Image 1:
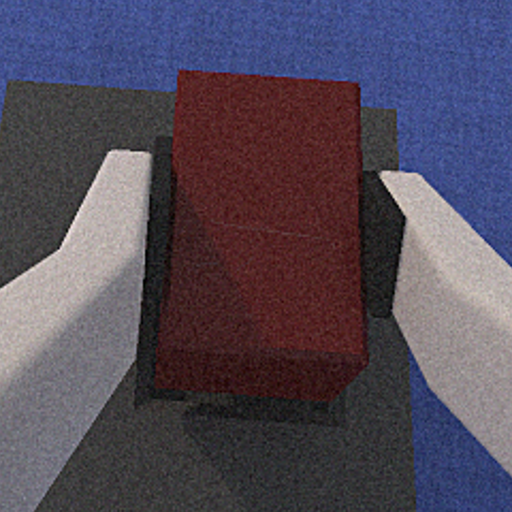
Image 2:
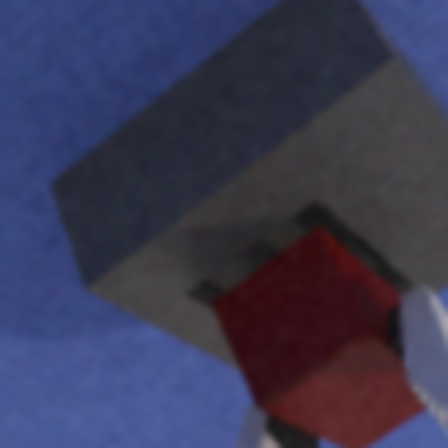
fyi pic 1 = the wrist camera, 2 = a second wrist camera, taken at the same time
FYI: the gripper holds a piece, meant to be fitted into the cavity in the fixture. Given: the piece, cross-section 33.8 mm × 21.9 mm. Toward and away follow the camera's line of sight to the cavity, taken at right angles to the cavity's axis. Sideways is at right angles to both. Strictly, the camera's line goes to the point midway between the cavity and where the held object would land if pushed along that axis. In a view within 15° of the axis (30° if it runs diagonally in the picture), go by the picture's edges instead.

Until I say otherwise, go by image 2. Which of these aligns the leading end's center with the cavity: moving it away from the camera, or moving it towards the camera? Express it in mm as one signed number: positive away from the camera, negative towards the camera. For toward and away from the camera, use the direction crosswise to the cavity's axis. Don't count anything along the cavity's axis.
0
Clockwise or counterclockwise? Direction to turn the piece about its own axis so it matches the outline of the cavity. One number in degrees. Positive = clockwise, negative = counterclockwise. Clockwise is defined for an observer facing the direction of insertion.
0
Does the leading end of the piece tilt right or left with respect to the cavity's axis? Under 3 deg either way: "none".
none
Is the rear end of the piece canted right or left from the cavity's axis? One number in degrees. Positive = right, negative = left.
0
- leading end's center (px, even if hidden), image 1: x=245, y=266
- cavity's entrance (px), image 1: x=244, y=270
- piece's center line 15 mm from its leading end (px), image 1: x=259, y=226
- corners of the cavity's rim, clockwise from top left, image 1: x=167, y=147, x=328, y=160, x=331, y=411, x=149, y=396
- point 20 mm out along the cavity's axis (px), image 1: x=263, y=217
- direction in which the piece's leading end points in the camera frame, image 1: [-0.01, 0.45, 0.89]
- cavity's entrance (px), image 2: x=308, y=289
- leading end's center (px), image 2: x=312, y=297
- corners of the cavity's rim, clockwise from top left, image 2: x=200, y=291, x=312, y=209, x=403, y=287, x=304, y=354
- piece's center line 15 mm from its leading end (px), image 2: x=346, y=365
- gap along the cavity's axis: 2 mm
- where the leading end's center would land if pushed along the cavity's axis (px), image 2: x=308, y=289
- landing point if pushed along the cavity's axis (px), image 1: x=244, y=271
